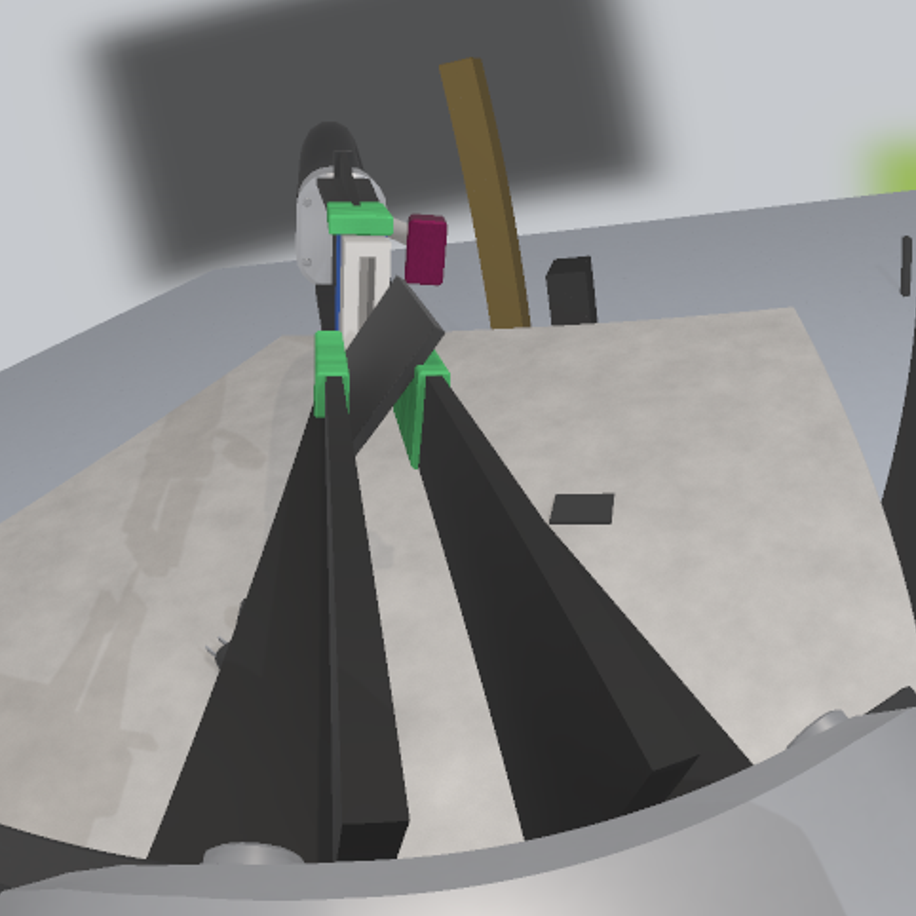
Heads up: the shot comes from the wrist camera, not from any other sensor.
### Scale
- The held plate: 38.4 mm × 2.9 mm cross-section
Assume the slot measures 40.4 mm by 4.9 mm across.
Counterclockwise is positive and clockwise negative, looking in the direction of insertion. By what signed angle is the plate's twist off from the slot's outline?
-32°
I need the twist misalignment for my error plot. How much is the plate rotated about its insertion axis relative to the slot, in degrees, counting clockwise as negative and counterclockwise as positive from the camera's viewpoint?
-32°
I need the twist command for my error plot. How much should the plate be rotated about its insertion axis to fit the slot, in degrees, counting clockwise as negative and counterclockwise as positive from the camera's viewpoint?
32°
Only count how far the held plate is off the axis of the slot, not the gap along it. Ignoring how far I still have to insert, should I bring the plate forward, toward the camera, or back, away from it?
I should bring it back.
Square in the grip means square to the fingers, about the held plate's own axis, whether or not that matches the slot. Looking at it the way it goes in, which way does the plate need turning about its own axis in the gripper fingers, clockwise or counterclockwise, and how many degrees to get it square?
32° counterclockwise
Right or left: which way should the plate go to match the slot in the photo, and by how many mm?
Right, 1.6 mm
